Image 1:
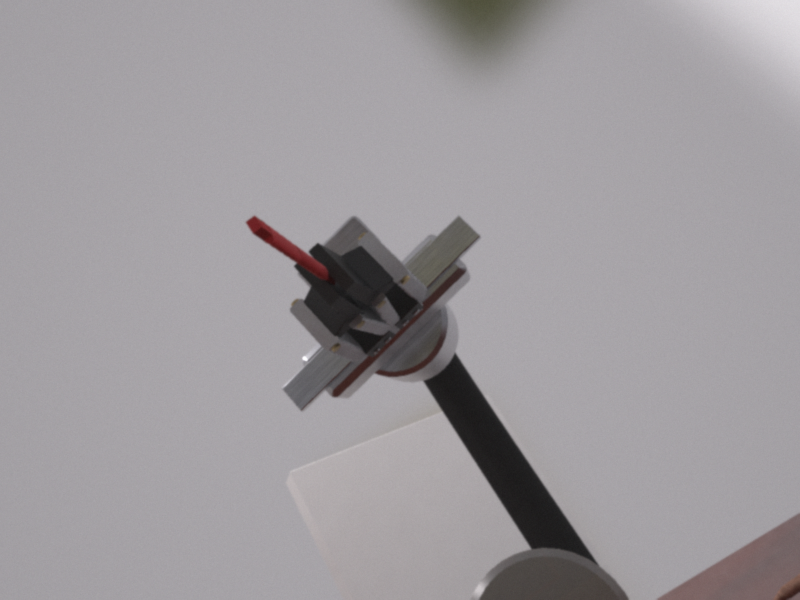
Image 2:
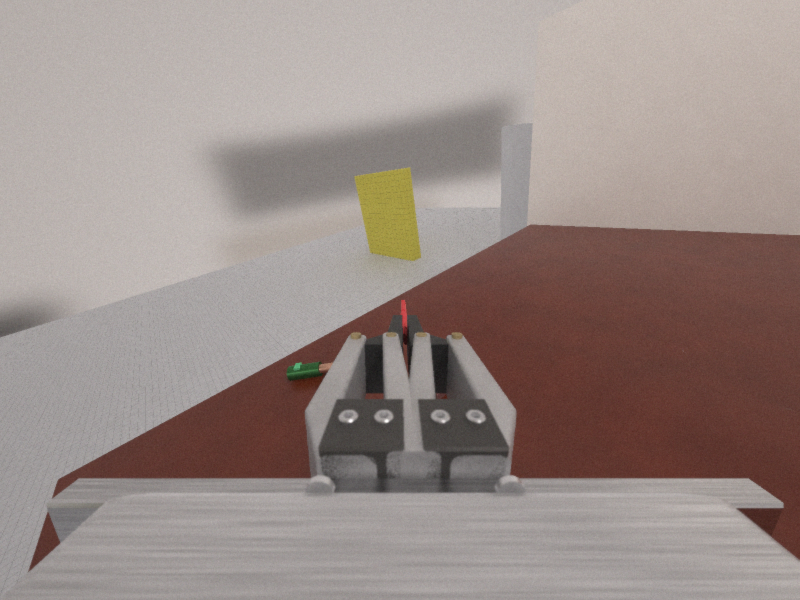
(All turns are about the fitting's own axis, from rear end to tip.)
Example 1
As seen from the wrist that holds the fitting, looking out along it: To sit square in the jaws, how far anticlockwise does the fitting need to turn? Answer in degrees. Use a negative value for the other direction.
-9
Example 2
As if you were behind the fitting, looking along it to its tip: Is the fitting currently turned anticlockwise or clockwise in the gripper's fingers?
Anticlockwise
